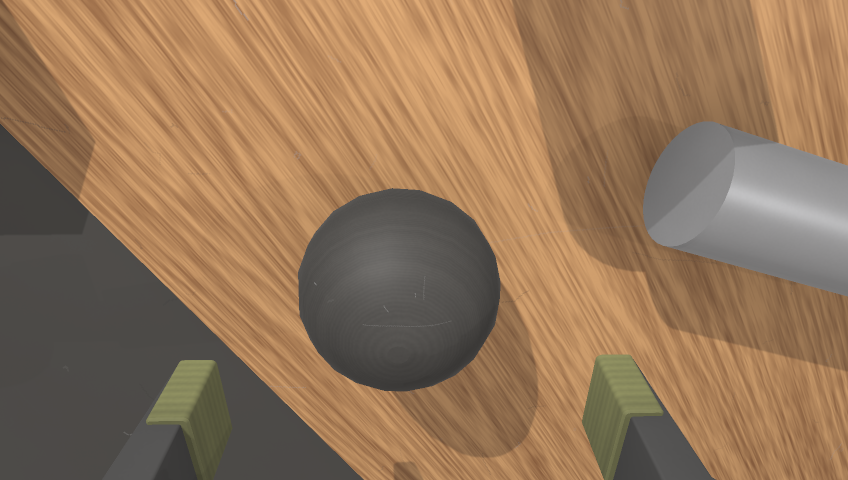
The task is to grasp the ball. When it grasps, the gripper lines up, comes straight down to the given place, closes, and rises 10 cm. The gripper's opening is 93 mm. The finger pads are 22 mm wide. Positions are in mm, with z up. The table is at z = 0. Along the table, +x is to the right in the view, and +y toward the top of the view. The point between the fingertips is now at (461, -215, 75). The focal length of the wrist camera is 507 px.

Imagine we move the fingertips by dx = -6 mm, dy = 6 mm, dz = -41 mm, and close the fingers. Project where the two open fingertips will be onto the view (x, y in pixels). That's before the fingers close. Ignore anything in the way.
(243, 285) and (533, 283)

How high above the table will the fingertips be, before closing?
34 mm

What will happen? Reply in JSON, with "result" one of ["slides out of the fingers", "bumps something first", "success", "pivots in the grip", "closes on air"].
{"result": "success"}

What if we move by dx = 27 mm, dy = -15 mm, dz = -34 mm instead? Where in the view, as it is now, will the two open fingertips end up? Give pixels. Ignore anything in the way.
(349, 351) and (628, 348)

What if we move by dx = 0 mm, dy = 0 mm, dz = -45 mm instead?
(268, 295) and (545, 292)
